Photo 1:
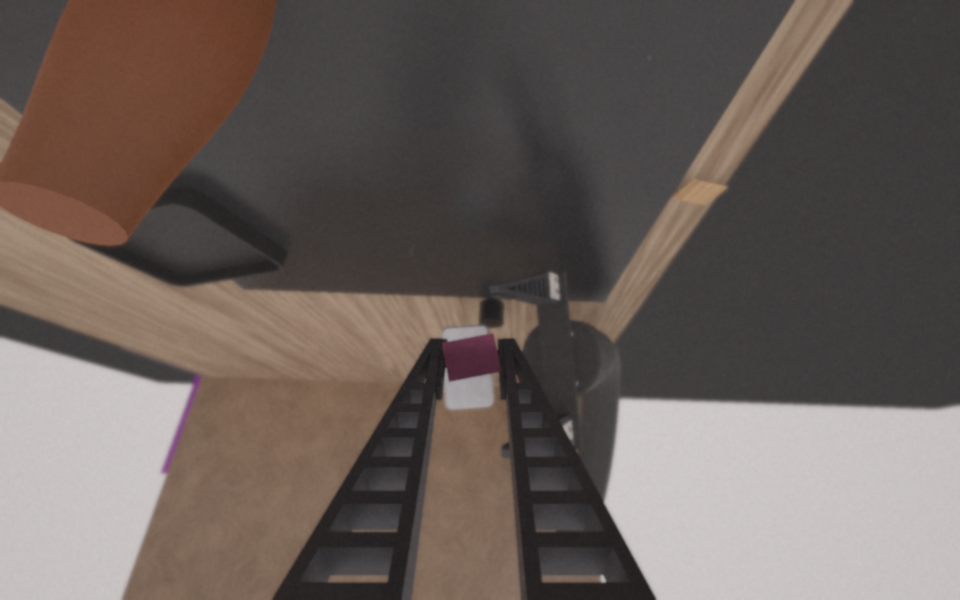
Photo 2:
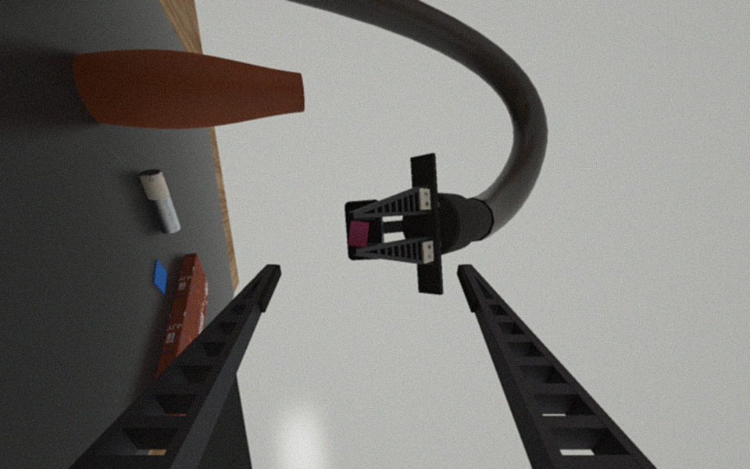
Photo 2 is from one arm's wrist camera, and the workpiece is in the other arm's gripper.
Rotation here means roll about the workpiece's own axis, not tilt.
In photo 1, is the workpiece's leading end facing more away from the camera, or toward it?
Away
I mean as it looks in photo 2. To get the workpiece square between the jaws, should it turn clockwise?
No
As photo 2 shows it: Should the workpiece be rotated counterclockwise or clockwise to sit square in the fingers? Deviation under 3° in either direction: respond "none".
Counterclockwise
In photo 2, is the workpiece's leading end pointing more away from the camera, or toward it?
Toward
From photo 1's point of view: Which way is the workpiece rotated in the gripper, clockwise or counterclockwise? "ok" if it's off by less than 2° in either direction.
Counterclockwise
